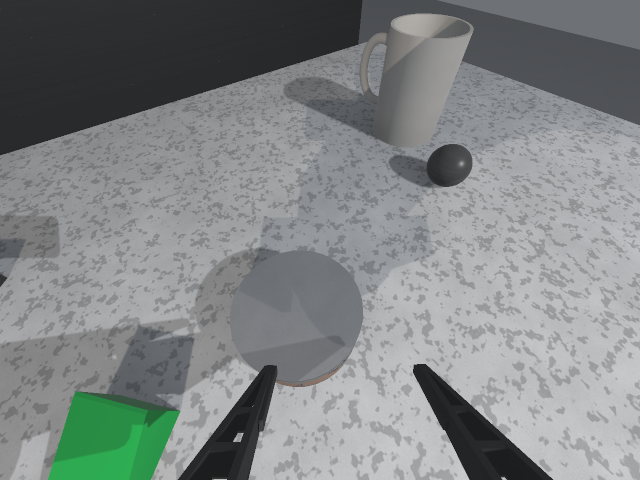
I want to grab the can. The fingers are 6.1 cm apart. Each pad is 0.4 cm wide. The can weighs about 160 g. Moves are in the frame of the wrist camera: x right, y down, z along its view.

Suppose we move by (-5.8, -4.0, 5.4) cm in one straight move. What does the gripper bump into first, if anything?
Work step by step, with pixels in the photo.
Path of the gripper's tip: (345, 368) to (250, 266)
Height above the table: 6.5 cm to 4.4 cm
Nothing is in the way.
Answer: Nothing
